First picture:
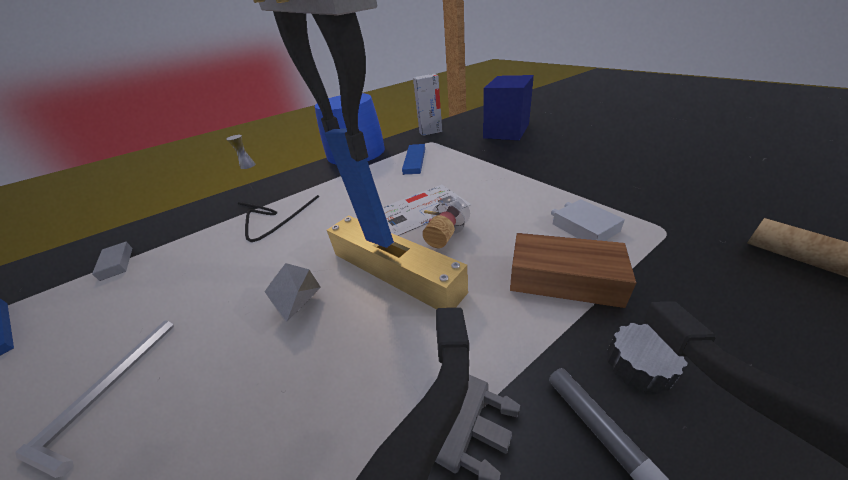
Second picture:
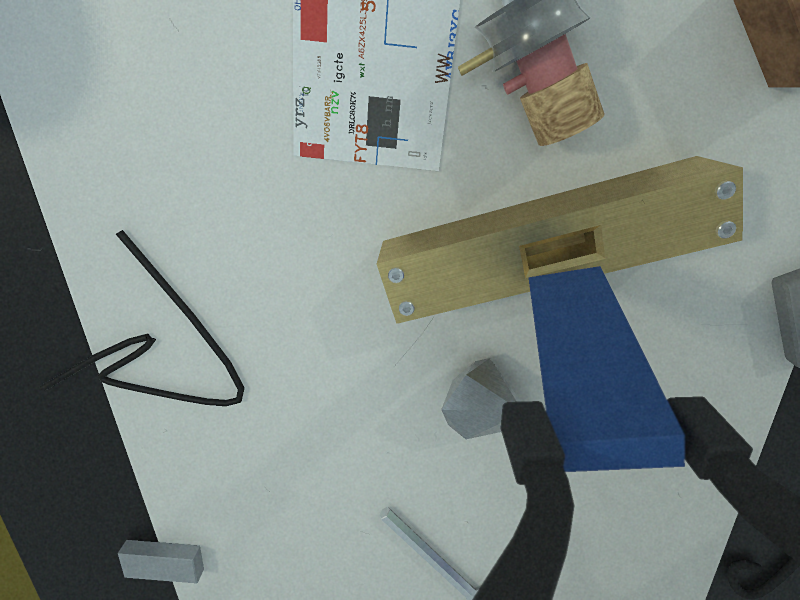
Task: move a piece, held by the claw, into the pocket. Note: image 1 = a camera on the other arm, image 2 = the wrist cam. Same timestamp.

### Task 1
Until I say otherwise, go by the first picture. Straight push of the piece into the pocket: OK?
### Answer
No. Swing the piece's tail end 5.0 degrees right and 6.5 degrees closer to the camera, pivoting on its tip. Move the piece 6.8 mm right and 2.2 mm farther from the camera. Then slide it straight in.

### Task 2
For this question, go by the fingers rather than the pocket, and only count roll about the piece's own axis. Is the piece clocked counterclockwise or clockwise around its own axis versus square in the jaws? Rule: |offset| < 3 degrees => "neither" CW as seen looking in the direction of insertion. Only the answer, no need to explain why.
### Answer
Counterclockwise

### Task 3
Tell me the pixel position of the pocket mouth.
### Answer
(390, 247)

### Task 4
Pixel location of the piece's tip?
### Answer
(379, 241)

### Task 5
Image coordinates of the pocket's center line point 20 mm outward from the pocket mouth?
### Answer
(385, 224)

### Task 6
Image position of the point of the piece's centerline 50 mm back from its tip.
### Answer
(355, 174)

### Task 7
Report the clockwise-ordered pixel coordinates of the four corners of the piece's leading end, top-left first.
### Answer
(366, 240), (373, 235), (394, 242), (386, 248)

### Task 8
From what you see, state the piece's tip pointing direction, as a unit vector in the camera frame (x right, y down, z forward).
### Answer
[0.22, 0.82, 0.53]

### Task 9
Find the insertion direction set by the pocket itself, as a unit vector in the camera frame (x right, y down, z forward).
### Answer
[0.11, 0.78, 0.61]

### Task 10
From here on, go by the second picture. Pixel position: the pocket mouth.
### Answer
(562, 252)

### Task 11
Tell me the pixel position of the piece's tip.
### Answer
(564, 281)

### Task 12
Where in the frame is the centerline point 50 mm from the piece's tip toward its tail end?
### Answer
(591, 370)

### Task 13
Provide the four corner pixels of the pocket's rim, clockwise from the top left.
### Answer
(525, 250), (595, 232), (598, 254), (530, 271)

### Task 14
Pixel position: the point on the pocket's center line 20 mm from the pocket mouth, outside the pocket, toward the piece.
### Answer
(580, 273)

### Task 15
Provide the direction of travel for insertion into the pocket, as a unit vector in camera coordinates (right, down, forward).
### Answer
[0.04, -0.42, 0.91]

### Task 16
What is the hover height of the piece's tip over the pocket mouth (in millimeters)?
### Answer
8.7 mm

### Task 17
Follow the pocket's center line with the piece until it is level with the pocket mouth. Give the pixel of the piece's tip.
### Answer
(557, 272)

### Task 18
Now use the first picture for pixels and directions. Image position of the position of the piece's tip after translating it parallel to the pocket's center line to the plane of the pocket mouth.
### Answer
(382, 251)

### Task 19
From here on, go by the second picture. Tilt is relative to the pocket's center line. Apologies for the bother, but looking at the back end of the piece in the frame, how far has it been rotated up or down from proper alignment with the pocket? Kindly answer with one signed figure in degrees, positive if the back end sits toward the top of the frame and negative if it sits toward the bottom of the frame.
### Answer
-2.3°

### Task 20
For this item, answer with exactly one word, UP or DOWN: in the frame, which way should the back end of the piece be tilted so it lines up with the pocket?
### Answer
UP
